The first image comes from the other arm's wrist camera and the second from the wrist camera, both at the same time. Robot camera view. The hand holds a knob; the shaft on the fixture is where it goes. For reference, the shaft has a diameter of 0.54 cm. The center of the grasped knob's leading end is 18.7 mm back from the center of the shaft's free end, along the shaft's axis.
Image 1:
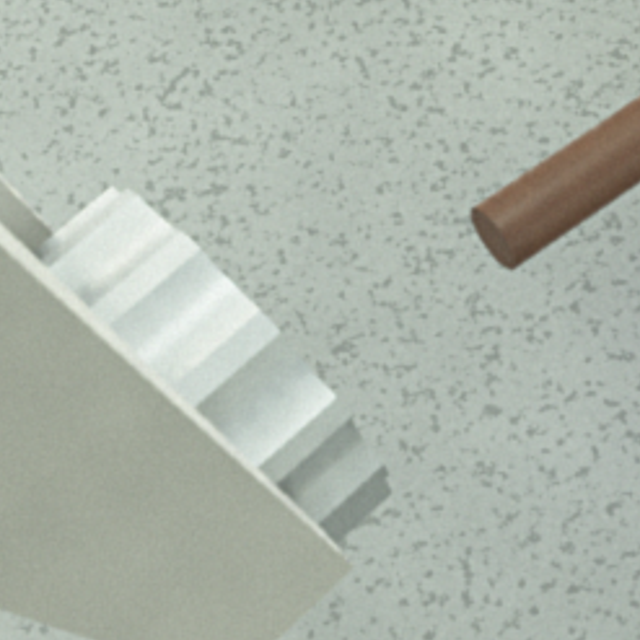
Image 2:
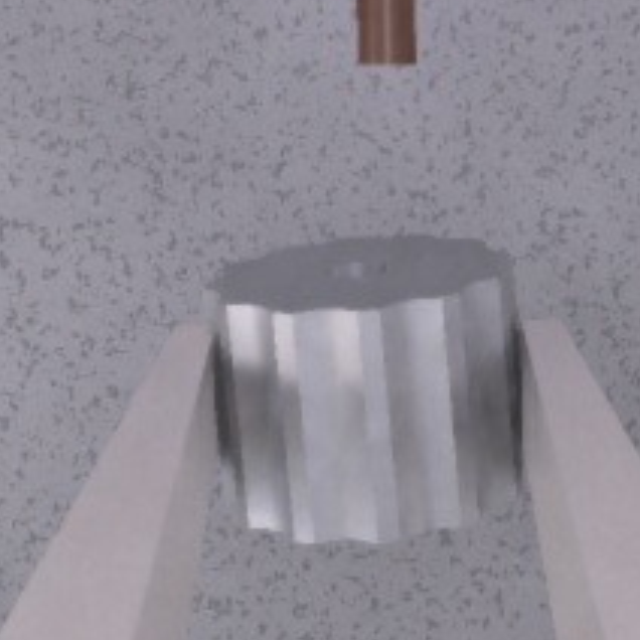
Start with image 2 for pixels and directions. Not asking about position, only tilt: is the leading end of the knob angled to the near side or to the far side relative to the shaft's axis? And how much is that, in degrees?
6° to the near side
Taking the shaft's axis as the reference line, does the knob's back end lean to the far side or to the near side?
far side
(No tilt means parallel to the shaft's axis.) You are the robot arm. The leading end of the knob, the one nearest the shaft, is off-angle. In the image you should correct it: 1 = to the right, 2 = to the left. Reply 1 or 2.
1
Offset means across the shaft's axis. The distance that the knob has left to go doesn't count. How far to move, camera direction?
1 mm away from the camera.
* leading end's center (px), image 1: (254,344)
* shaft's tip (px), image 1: (492,239)
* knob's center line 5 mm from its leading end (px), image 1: (200,391)
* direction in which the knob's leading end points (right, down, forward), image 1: [0.70, -0.68, 0.22]
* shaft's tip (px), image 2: (387,64)
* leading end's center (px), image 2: (357,270)
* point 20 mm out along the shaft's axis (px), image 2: (390,281)
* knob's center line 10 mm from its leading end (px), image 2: (367,376)
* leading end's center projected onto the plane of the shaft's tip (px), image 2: (354,65)
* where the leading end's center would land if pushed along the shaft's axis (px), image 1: (465,203)
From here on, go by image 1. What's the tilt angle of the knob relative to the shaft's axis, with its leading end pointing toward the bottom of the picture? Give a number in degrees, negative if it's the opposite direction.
-7
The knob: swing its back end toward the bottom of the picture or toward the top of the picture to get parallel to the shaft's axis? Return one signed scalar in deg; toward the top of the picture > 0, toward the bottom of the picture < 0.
+7
